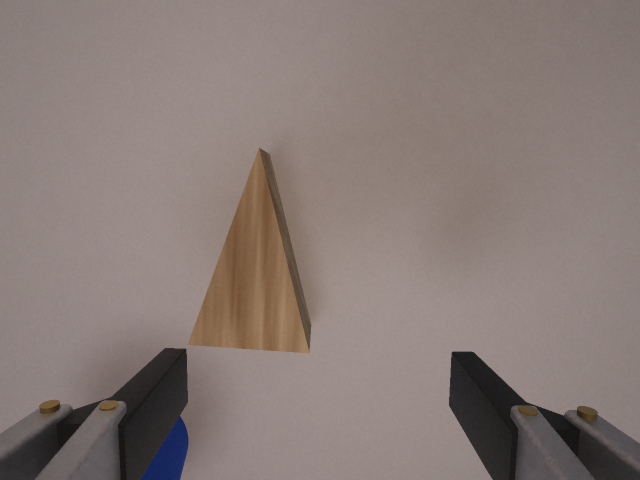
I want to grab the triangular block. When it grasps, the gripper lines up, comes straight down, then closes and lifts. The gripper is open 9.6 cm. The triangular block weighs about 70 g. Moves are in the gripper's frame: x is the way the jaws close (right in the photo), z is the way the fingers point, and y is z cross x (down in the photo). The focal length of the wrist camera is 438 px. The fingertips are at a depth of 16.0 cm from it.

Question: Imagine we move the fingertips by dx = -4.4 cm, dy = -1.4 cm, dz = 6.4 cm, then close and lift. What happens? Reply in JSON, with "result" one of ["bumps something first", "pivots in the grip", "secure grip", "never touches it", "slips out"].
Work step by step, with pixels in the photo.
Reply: Open fingertips: (138, 293) and (328, 295)
Their height above the table: 2.6 cm
Way in: clear.
The fingers overlap it by 1.6 cm from their tips.
Width at the pads: 5.1 cm
Once gripped, the pads press on it about 15° from head-on.
Weight: about 70 g
Center of mass: (258, 275), 1.0 cm horizontally from the middle of where it's gripped
The pads can hold that.
Answer: {"result": "secure grip"}

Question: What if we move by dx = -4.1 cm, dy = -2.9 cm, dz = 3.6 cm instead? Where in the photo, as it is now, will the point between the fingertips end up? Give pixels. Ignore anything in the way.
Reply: (226, 278)

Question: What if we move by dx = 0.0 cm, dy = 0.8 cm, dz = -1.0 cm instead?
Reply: (316, 413)
